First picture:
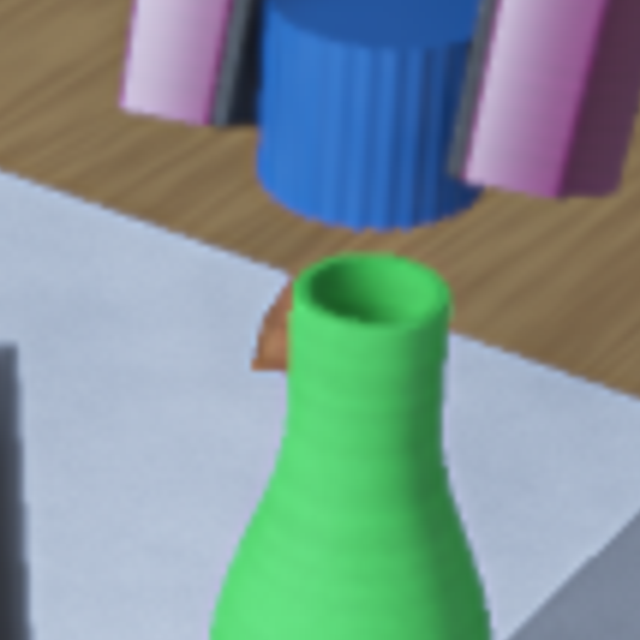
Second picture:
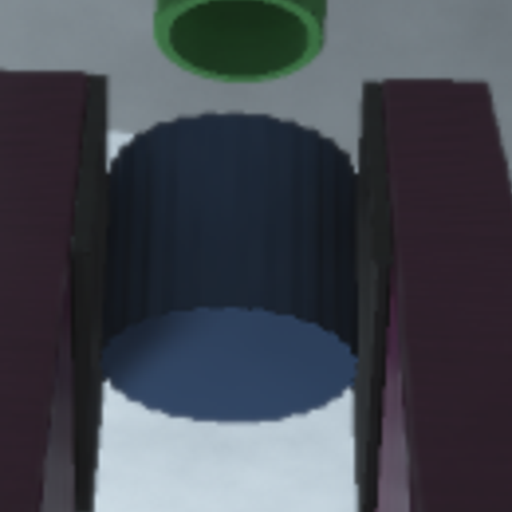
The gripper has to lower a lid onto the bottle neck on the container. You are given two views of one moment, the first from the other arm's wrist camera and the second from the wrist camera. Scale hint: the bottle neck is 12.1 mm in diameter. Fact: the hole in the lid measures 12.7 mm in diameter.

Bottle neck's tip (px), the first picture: [372, 290]
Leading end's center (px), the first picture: [371, 175]
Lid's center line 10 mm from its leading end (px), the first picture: [380, 53]
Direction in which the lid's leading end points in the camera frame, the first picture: [-0.05, 0.85, 0.52]
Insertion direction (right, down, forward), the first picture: [-0.04, 0.86, 0.52]
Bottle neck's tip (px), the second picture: [239, 38]
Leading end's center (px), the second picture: [232, 178]
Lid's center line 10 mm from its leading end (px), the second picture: [229, 307]
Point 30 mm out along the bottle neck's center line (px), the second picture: [226, 428]
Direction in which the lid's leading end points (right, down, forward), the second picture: [0.05, -0.84, 0.53]
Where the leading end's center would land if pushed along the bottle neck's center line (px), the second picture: [237, 49]
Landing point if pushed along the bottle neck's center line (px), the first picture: [364, 298]
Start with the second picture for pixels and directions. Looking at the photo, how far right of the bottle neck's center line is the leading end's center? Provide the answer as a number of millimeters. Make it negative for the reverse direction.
-0.1
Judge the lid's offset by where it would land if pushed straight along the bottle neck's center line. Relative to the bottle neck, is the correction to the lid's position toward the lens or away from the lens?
Toward the lens
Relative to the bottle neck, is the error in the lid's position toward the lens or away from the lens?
Away from the lens
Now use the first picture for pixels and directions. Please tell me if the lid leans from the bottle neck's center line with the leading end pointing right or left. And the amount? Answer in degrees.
1° left
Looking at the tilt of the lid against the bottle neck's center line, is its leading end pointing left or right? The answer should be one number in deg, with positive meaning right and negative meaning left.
-1
